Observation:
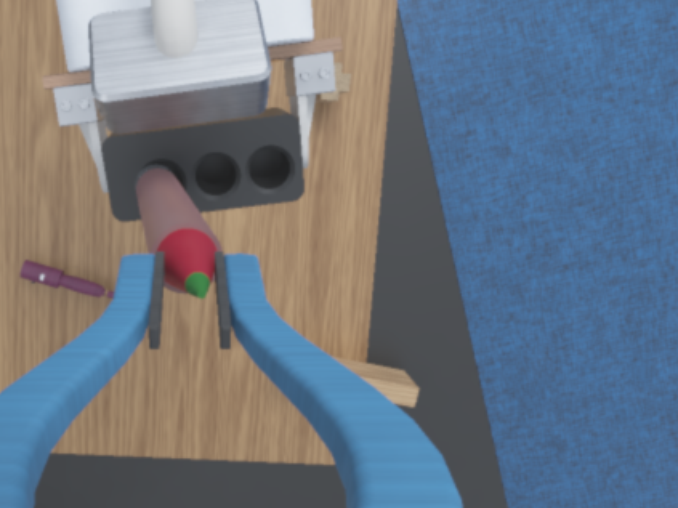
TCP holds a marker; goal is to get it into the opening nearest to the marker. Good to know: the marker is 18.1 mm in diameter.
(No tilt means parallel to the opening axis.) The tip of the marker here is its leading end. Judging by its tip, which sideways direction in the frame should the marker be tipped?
Right
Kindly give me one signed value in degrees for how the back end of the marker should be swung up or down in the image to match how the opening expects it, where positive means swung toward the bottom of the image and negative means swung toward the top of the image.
+4°
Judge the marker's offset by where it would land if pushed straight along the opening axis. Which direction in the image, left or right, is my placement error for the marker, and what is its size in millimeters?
Left, 3 mm
